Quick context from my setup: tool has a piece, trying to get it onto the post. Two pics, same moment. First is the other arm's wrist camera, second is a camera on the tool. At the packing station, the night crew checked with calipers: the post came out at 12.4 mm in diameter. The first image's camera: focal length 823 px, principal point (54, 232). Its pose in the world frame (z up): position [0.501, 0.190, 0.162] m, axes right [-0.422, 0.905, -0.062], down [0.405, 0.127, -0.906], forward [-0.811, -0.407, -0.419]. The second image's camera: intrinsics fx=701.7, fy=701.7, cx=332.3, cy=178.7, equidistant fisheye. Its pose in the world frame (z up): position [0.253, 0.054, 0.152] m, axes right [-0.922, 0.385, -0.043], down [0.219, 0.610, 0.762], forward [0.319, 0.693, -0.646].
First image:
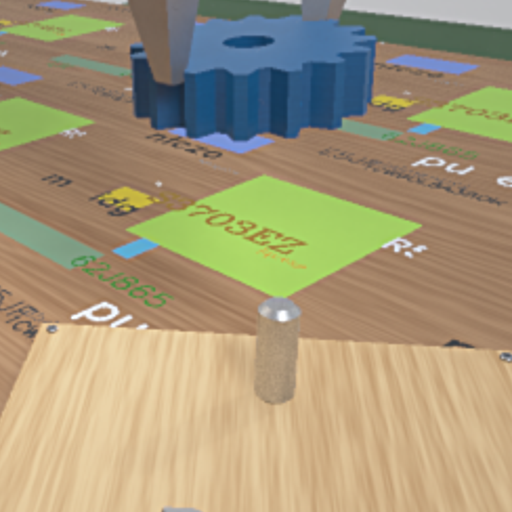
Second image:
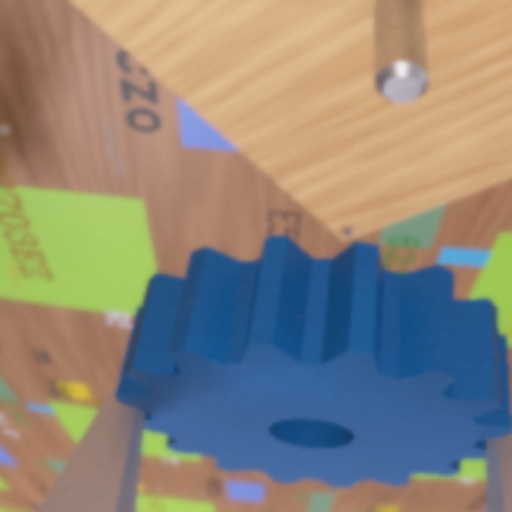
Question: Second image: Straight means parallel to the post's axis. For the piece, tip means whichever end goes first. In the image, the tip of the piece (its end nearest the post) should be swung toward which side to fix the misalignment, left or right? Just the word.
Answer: left
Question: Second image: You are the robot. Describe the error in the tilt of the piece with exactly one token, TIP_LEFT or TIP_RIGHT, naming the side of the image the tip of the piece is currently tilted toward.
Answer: TIP_RIGHT
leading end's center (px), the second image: (320, 344)
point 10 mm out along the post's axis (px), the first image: (281, 274)
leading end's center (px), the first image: (248, 101)
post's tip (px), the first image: (279, 303)
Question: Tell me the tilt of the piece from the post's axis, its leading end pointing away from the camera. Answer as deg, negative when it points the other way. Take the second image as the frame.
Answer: 1
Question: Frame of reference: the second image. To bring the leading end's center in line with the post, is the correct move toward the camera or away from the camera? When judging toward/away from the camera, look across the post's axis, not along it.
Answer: away
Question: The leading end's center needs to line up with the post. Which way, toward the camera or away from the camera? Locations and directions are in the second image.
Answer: away
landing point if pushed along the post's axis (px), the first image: (239, 318)
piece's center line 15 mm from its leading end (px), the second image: (311, 432)
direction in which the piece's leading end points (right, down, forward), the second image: [0.08, -0.75, 0.65]
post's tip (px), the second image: (402, 89)
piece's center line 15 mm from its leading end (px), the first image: (248, 43)
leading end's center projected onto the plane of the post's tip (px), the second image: (336, 75)
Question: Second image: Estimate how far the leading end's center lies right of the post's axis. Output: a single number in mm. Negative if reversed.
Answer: -14.5
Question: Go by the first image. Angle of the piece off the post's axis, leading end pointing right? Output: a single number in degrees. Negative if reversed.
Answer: 1
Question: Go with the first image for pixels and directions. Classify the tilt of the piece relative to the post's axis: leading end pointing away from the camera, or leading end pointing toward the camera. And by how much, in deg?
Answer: away, 1°
